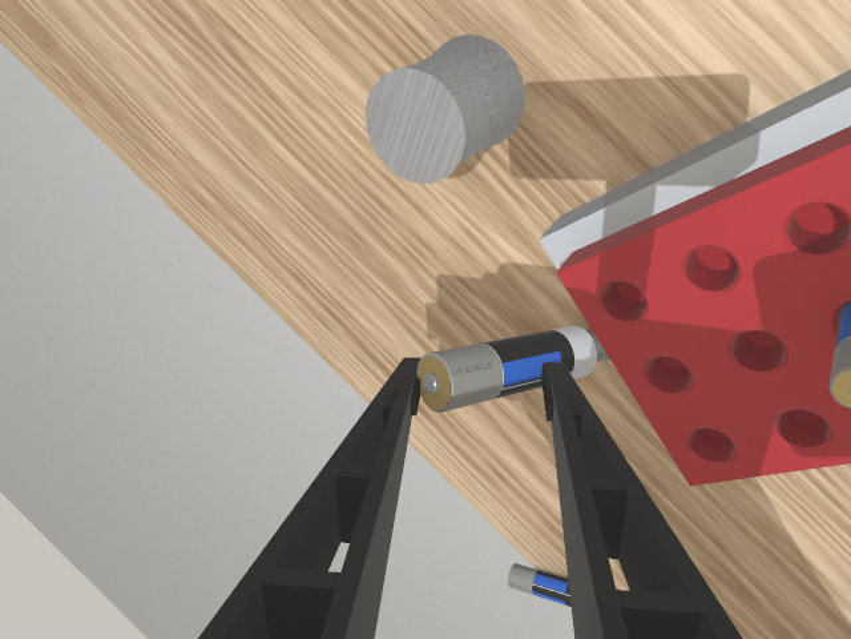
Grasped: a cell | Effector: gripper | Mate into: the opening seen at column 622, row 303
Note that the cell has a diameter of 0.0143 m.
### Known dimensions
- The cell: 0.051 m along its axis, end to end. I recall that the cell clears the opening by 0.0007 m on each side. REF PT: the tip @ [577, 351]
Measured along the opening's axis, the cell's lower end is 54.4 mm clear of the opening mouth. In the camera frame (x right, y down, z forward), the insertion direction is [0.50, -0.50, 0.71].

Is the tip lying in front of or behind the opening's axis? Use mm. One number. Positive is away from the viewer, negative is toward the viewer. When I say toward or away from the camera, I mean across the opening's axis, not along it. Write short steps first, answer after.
Tip at [577, 351], opening at [622, 303]
Gap along the axis ≈ 54.4 mm
Pushed straight in, it lands at [633, 264]
Its miss has a component of 39.2 px toward the viewer
Scale that way ≈ 2.52 px/mm
Offset = 39.2 / 2.52 = 15.6 mm
Final answer: -15.6

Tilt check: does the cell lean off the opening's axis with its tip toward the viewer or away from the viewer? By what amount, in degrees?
away, 6 degrees

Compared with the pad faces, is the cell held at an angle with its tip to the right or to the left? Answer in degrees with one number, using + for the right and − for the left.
49

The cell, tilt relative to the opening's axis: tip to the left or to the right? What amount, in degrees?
right, 28 degrees

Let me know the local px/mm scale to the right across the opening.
3.0

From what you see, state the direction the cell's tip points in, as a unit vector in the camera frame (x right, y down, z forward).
[0.81, -0.12, 0.58]

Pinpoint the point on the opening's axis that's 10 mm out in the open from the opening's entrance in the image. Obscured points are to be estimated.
[613, 317]

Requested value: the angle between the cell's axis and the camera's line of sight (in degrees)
43 degrees
